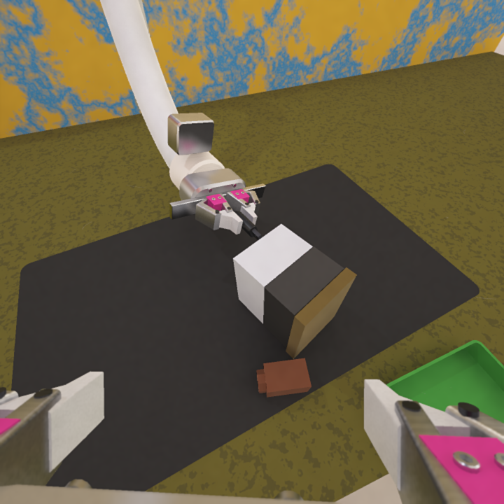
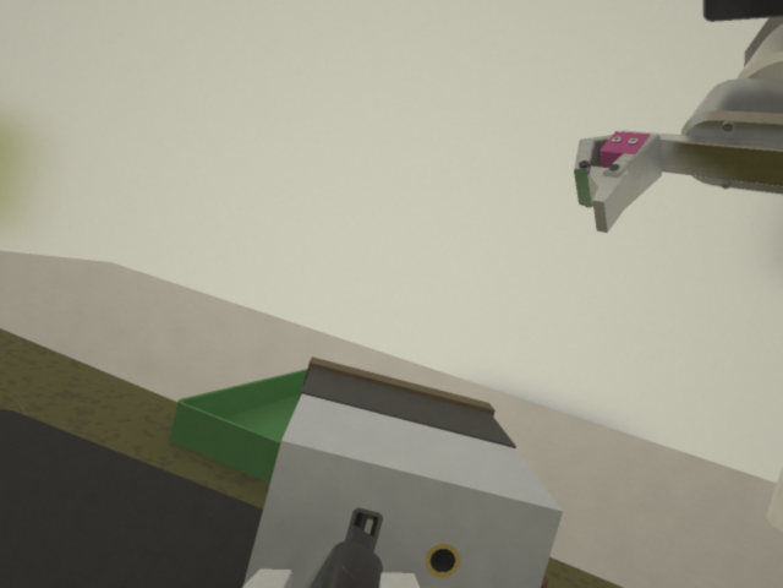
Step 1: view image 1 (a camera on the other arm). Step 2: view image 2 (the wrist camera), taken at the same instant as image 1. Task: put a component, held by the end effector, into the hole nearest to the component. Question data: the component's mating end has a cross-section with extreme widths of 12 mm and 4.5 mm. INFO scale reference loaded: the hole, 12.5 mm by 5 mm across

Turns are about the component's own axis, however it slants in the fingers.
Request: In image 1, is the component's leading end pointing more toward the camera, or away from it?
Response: toward
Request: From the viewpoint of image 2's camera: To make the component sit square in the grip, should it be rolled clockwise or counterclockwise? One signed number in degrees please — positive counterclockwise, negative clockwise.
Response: 31
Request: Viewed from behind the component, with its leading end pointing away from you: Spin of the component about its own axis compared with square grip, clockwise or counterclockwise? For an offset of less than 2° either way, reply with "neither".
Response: clockwise
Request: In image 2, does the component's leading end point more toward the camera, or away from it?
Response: away
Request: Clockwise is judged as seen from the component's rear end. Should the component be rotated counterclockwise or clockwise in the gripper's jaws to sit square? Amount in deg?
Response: 31° counterclockwise
